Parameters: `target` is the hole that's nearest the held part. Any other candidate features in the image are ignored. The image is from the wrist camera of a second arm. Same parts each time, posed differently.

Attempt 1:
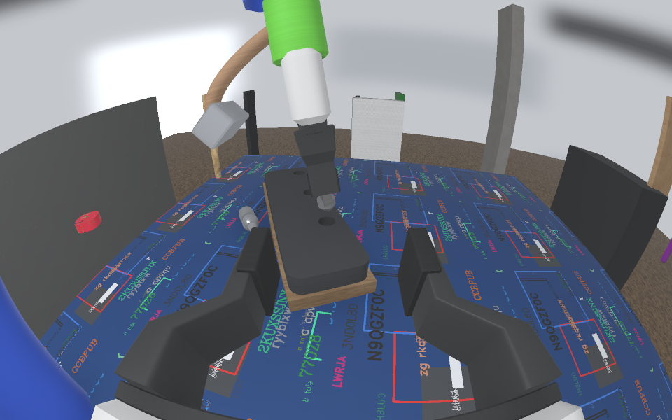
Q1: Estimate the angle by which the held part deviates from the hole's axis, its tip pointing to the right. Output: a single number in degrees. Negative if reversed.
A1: 8.8
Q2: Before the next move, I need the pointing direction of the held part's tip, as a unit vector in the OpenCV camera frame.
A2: [0.14, 0.82, 0.56]
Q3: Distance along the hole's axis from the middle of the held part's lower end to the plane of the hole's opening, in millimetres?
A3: 10 mm

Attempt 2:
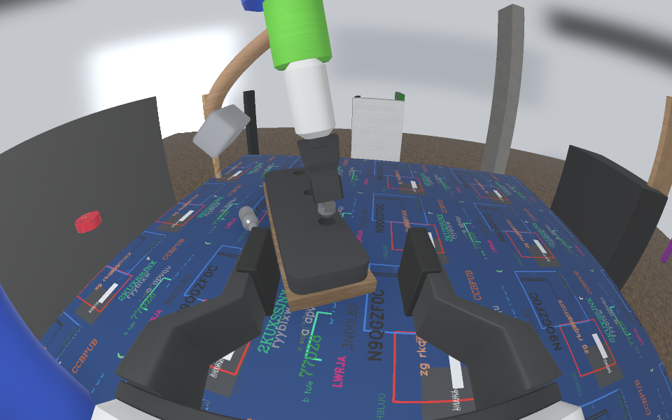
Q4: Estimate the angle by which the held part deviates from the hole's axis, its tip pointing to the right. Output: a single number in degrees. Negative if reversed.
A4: 0.0
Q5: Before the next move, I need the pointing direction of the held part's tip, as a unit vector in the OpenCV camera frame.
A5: [-0.01, 0.87, 0.50]
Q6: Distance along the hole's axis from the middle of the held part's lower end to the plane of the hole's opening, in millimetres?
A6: 5 mm

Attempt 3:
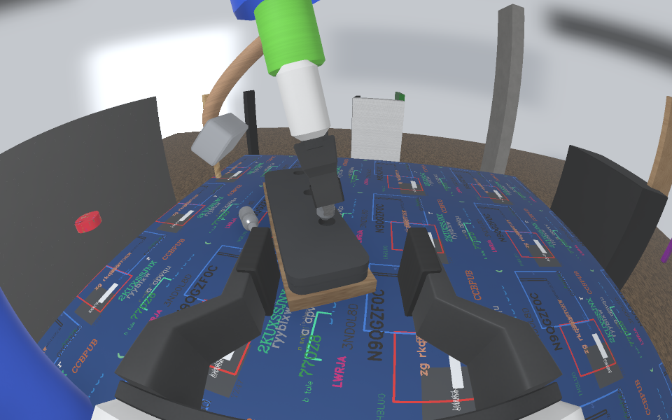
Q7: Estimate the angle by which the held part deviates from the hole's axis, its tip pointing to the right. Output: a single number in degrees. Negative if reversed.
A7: -5.7
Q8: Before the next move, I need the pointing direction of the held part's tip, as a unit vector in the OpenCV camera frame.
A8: [-0.12, 0.82, 0.56]
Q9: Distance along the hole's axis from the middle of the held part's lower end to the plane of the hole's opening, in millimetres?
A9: 3 mm

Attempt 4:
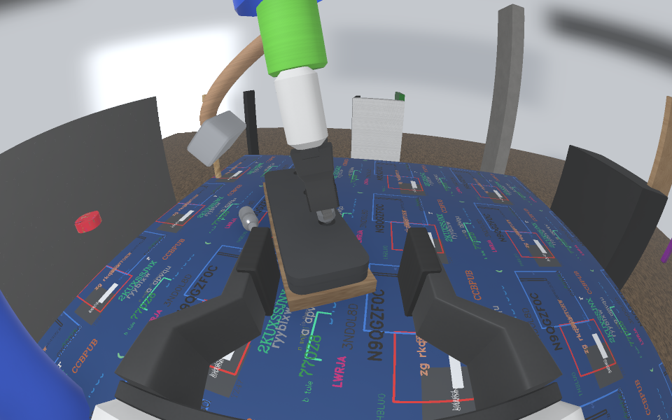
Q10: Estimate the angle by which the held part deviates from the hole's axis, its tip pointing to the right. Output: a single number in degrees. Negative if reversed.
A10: 11.0
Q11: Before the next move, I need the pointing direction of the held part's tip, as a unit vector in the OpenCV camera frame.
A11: [0.17, 0.79, 0.59]
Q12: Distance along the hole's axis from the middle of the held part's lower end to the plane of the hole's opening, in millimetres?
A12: 1 mm

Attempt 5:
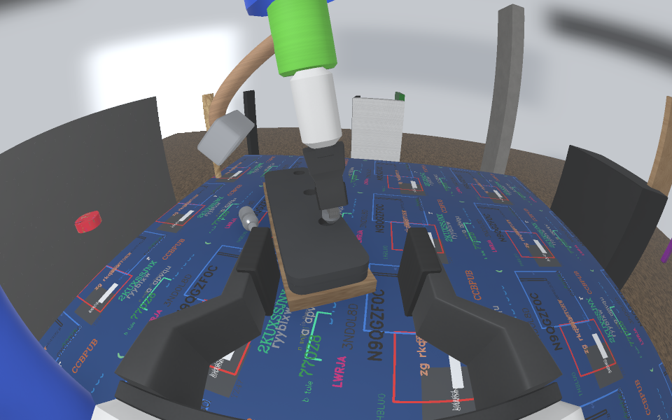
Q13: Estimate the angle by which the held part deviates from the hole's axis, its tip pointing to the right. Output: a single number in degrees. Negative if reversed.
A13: 0.0
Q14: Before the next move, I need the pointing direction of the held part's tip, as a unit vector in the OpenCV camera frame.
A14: [-0.01, 0.87, 0.50]
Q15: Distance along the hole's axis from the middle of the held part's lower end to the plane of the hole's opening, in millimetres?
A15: 0 mm

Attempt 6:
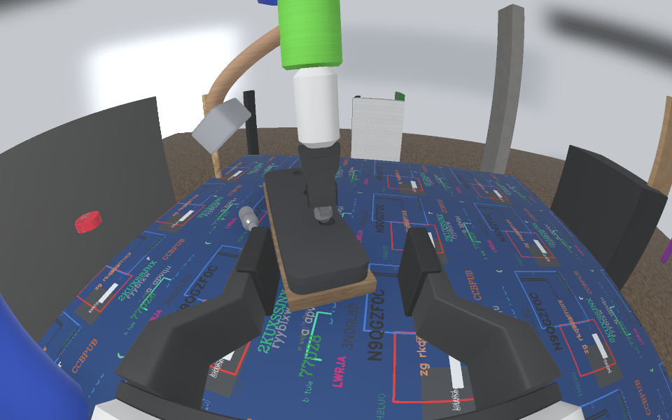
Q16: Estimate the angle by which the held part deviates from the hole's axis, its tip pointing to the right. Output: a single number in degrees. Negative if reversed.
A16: 7.1
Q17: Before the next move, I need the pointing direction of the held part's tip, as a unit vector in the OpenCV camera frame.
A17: [0.11, 0.88, 0.46]
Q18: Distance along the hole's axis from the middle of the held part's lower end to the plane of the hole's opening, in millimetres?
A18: 2 mm

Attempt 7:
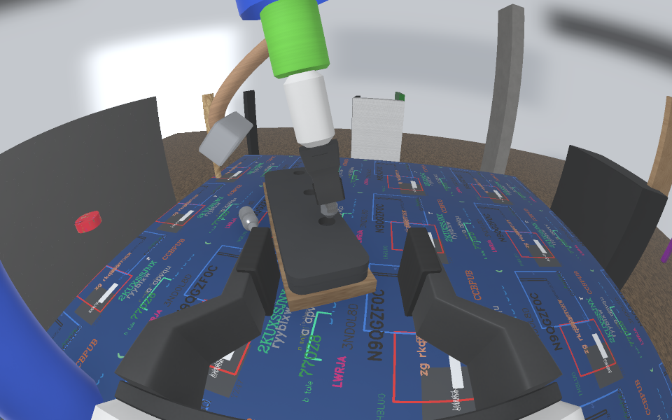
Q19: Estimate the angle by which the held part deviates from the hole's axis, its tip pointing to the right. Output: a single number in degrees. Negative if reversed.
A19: 1.8
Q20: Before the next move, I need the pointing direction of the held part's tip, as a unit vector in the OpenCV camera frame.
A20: [0.02, 0.86, 0.52]
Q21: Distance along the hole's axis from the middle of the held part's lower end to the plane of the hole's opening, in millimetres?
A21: 0 mm
